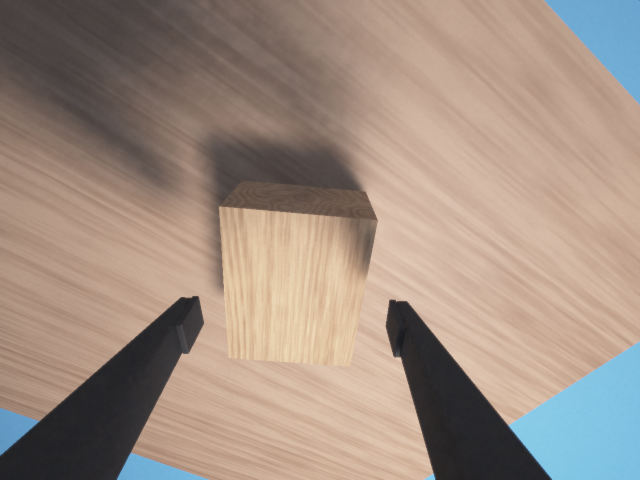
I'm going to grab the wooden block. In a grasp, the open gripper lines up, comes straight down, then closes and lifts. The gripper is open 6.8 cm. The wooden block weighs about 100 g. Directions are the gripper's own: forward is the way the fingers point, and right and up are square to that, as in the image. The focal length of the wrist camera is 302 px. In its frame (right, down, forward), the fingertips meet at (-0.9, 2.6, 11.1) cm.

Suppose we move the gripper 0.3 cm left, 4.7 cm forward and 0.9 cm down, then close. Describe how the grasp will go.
It's held firmly, and lifts cleanly.

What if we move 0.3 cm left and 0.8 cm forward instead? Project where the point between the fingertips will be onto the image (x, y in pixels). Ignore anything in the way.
(289, 298)

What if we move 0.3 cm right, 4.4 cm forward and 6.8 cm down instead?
(308, 353)

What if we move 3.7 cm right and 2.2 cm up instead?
(402, 261)

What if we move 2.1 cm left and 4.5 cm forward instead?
(260, 251)

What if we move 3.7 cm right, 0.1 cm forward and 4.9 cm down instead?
(379, 398)

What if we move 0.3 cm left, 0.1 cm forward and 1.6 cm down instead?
(288, 341)

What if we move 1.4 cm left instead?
(255, 310)
